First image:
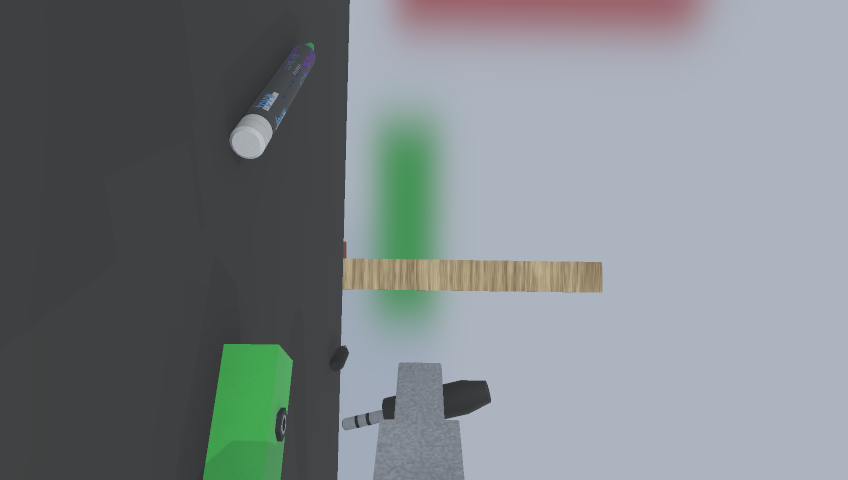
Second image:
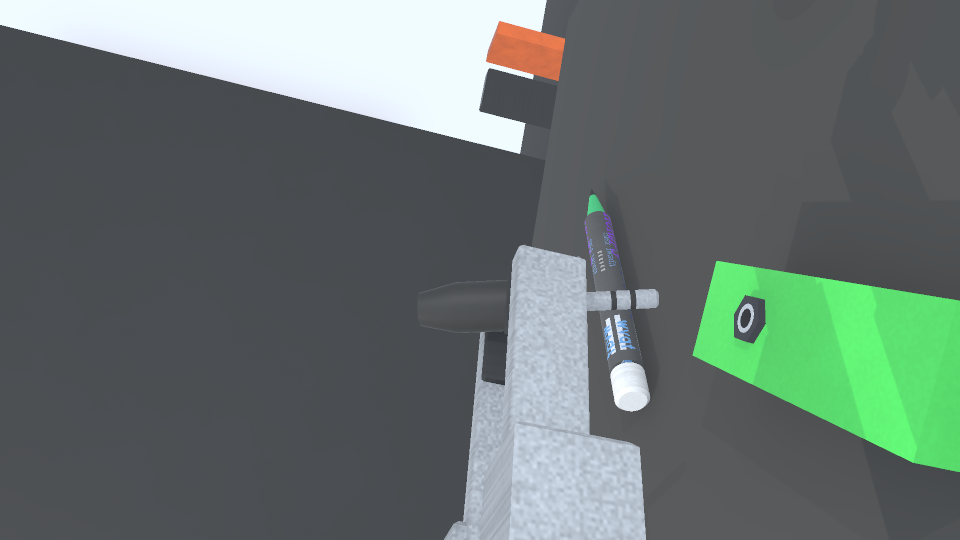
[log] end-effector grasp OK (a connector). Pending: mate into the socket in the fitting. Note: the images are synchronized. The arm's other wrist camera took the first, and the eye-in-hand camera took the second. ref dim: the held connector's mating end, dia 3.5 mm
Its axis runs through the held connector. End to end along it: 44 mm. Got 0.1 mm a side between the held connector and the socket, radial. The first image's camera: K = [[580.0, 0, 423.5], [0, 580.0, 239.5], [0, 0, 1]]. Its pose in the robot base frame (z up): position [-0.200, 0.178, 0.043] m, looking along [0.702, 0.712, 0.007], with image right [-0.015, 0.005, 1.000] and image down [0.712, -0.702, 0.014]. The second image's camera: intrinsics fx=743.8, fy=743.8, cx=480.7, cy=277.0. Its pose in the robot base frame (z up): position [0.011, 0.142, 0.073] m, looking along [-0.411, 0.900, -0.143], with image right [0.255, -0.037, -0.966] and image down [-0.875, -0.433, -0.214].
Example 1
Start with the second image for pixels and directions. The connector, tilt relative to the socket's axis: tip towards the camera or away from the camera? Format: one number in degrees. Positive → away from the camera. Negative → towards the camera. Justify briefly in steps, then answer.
If it were straight, the connector would be seen about 68° from end-on
It's seen about 80° from end-on
Its tail end leans 80 - 68 = 12° away from the camera, so its tip points towards the camera
Answer: -12

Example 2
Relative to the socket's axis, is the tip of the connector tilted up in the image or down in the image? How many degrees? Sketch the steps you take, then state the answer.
Tip at (658, 298)
30 mm back along its center line: (495, 305)
If it were straight, that would be at (501, 262)
The difference has a component of 44.1 px down in the image
At about 5.48 px/mm, that's 44.1 / 5.48 = 8.0 mm
Its tail end leans asin(8.0 / 30) = 15° that way, so its tip points up in the image
Answer: up, 15 degrees
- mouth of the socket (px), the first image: (283, 424)
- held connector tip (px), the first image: (343, 424)
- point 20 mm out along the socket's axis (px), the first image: (351, 425)
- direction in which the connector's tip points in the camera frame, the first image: [-0.95, 0.27, 0.17]
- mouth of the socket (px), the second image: (745, 318)
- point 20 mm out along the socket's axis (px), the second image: (645, 295)
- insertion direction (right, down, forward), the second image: [0.97, 0.21, 0.14]
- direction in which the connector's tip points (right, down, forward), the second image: [1.00, -0.05, -0.06]
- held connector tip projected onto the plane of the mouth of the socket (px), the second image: (745, 318)
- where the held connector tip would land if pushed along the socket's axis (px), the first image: (283, 424)

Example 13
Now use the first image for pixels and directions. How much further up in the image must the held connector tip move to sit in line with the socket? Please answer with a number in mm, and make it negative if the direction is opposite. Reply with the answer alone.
-0.1

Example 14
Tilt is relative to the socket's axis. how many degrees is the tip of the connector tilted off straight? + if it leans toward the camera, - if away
-15°

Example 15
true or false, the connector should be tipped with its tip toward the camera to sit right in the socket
true
